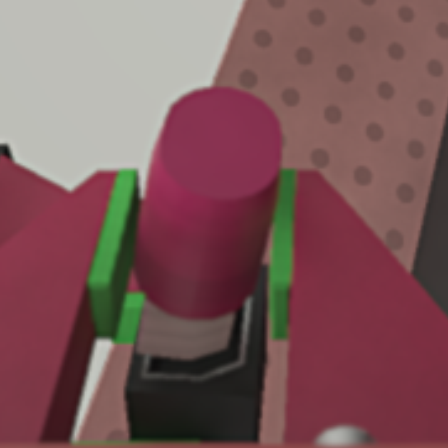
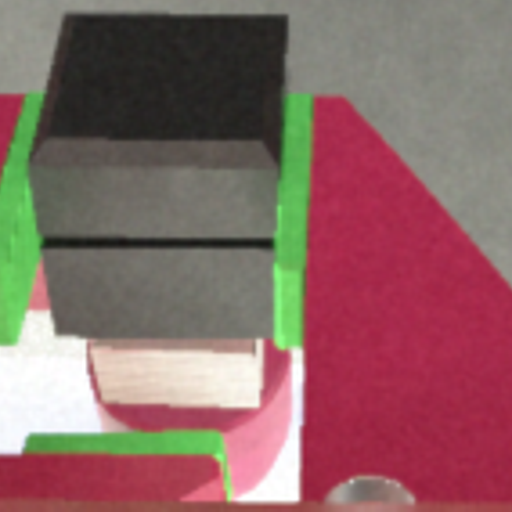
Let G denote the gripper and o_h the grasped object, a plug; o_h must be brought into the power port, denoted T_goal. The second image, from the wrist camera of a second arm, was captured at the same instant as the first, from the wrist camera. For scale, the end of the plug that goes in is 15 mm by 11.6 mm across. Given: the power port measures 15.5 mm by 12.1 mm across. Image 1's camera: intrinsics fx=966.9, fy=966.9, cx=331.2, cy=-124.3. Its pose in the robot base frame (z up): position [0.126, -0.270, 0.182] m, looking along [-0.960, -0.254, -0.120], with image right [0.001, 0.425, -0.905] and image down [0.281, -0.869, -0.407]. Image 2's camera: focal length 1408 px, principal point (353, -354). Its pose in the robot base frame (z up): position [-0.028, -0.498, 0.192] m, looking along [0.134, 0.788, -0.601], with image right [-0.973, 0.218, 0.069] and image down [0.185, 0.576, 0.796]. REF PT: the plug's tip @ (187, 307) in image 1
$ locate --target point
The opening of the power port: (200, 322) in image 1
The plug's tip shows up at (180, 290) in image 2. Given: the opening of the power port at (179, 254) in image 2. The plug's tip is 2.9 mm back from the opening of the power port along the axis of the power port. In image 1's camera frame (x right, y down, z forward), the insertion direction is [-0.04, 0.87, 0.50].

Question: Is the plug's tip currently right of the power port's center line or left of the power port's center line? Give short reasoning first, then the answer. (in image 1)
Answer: Tip at (187, 307), power port at (200, 322)
Gap along the axis ≈ 2.9 mm
Pushed straight in, it lands at (188, 321)
Its miss has a component of 12.2 px left
Scale that way ≈ 7.38 px/mm
Offset = 12.2 / 7.38 = 1.7 mm
Answer: Left
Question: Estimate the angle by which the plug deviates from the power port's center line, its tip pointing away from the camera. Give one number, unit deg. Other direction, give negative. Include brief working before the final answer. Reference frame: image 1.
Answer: If it were straight, the plug would be seen about 36° from end-on
It's seen about 35° from end-on
Its back end leans 36 - 35 = 1° towards the camera, so its tip points away from the camera
Answer: 1
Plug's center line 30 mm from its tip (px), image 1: (219, 152)
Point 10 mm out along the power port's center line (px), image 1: (198, 274)
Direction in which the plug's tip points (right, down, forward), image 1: [-0.20, 0.85, 0.49]
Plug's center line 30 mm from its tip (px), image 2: (199, 421)
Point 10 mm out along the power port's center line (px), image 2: (185, 320)
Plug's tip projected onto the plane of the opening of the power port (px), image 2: (178, 270)
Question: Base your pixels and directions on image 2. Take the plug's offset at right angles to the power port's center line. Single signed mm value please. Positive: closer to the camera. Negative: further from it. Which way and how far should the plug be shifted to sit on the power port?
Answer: -1.7
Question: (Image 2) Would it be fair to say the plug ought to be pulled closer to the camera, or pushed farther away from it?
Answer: pushed
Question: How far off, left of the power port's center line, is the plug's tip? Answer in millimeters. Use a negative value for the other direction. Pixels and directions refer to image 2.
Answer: 0.2
